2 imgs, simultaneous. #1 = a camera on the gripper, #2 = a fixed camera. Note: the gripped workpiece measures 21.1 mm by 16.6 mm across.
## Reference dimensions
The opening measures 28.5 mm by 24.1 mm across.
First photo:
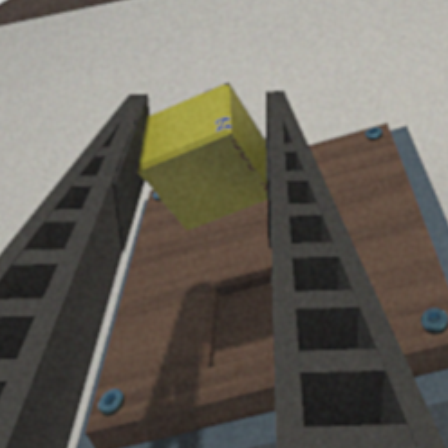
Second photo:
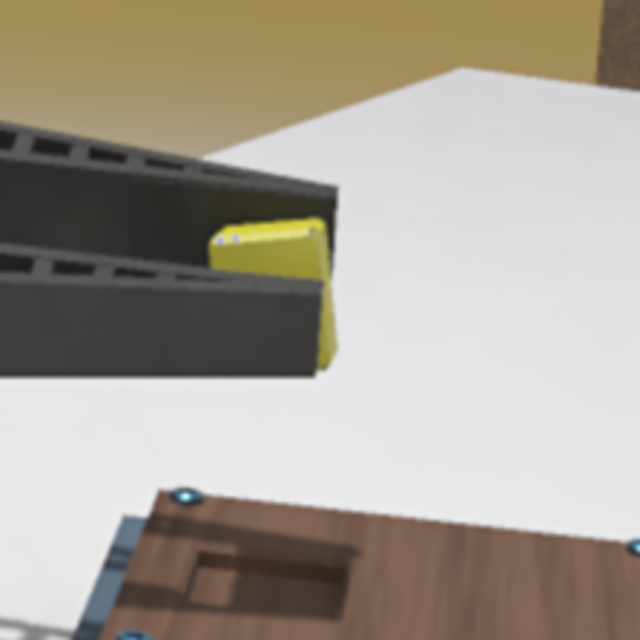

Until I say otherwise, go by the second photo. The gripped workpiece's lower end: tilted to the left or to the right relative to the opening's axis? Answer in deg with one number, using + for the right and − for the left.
10.3
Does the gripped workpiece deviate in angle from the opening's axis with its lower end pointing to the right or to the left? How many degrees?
Right, 10.3 degrees
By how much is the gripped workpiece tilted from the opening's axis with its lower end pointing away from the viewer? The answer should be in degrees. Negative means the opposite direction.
-7.8
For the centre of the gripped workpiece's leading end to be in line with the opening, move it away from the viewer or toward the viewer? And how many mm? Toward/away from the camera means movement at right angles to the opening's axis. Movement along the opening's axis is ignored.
Away, 4.1 mm
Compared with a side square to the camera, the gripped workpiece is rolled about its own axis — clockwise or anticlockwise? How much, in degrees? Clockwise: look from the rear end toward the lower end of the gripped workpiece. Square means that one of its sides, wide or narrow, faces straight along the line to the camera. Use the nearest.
Clockwise, 5.1 degrees
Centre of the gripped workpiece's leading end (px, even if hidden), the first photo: x=231, y=187
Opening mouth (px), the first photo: x=264, y=308
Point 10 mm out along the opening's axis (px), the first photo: x=251, y=278
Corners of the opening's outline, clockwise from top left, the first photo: x=213, y=285, x=314, y=258, x=323, y=334, x=206, y=364
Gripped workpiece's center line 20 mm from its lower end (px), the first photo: x=188, y=129
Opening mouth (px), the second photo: x=265, y=578
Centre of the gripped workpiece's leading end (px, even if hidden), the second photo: x=282, y=367
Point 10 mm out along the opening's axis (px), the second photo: x=269, y=519
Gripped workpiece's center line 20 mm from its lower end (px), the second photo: x=269, y=242
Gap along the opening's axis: 36.5 mm
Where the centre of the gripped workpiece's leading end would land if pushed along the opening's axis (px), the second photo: x=265, y=587
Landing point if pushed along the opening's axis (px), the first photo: x=279, y=302
